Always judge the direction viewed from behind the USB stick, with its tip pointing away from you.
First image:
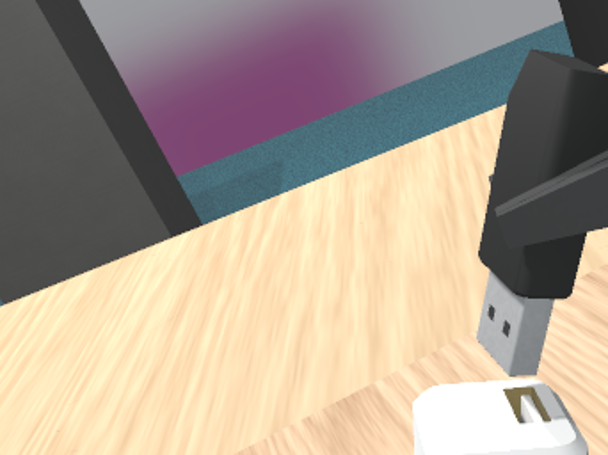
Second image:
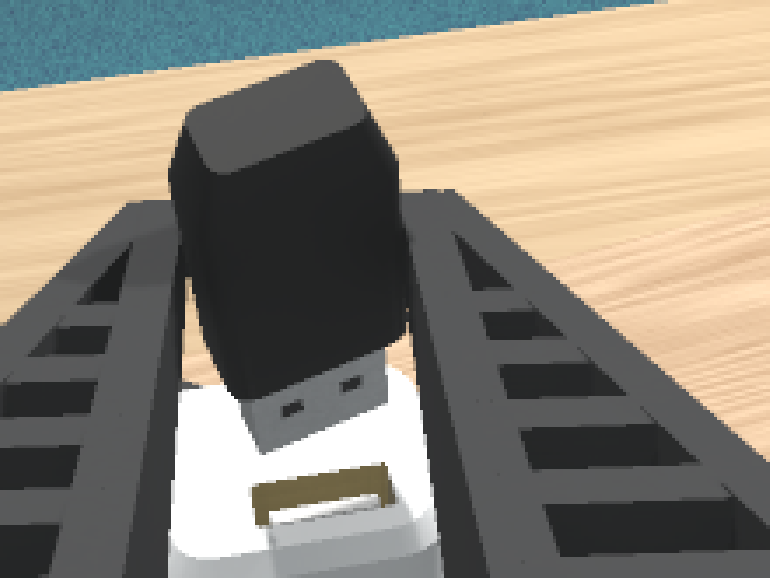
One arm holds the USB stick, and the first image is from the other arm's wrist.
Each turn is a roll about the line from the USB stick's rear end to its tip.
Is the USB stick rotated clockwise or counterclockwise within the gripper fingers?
counterclockwise

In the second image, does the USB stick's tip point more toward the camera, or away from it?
away
